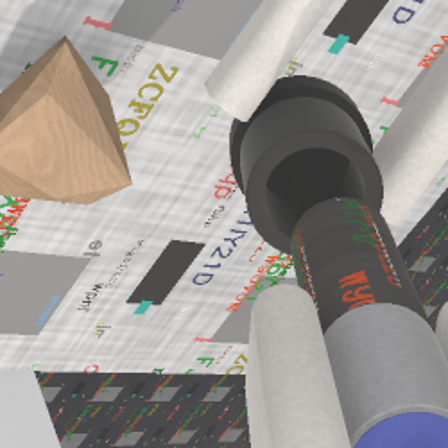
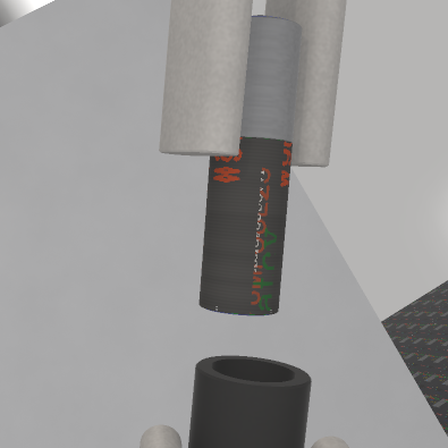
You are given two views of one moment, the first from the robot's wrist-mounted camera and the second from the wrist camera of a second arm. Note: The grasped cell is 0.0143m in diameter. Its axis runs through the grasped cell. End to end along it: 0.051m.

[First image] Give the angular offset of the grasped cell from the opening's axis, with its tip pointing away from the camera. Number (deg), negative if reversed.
-1
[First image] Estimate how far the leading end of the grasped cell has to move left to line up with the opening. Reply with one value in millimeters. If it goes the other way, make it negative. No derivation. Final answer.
1.4
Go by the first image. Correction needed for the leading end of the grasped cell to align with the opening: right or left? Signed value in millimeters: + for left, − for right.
1.4
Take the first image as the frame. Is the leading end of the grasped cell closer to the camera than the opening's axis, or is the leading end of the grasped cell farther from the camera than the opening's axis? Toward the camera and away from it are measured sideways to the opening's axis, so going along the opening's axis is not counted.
Farther
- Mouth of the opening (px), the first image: (315, 196)
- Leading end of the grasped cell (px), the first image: (340, 243)
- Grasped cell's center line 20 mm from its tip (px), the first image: (363, 314)
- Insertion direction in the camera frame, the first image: [-0.04, -0.22, 0.97]
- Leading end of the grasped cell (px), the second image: (238, 309)
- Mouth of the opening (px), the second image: (253, 369)
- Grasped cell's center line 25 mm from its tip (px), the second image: (249, 170)
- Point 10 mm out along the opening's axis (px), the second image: (258, 315)
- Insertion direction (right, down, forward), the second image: [-0.08, 0.99, 0.11]
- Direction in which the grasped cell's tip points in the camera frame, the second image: [-0.06, 0.99, 0.09]
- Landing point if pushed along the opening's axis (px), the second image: (232, 367)
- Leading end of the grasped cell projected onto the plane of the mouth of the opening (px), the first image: (330, 213)
